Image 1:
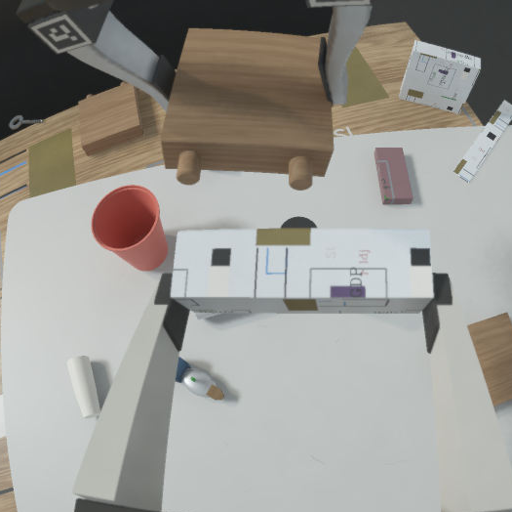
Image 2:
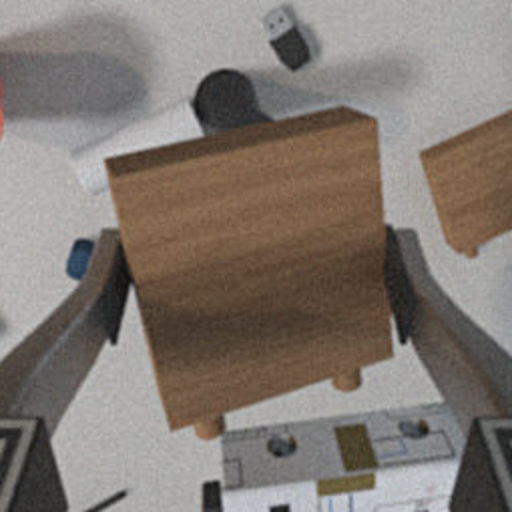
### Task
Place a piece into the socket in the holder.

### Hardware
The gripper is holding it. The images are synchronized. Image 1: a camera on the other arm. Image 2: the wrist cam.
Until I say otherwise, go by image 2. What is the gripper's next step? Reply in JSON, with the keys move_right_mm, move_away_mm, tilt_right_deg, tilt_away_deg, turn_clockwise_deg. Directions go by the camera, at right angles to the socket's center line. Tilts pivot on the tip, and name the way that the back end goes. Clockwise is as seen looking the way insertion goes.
{"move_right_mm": 18.0, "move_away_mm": 8.4, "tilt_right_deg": 4, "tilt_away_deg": -6, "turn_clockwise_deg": 13}
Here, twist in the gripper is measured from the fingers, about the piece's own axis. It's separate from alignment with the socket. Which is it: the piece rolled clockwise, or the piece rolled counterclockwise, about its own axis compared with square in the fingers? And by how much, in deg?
counterclockwise, 19°
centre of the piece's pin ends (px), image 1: (244, 181)
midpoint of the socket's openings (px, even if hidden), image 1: (300, 243)
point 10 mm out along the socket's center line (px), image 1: (301, 215)
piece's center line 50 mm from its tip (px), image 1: (252, 80)
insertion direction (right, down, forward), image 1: [0.00, 0.97, -0.24]
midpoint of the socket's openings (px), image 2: (348, 436)
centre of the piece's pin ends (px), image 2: (280, 406)
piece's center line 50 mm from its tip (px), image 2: (254, 233)
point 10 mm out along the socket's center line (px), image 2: (348, 410)
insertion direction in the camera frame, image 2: [0.07, 0.88, 0.47]
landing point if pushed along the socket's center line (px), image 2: (284, 461)
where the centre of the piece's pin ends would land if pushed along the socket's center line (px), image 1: (239, 238)
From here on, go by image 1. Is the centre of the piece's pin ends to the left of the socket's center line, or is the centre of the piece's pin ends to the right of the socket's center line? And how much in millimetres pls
left, 20 mm
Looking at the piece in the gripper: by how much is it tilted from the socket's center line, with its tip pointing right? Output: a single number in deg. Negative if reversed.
2
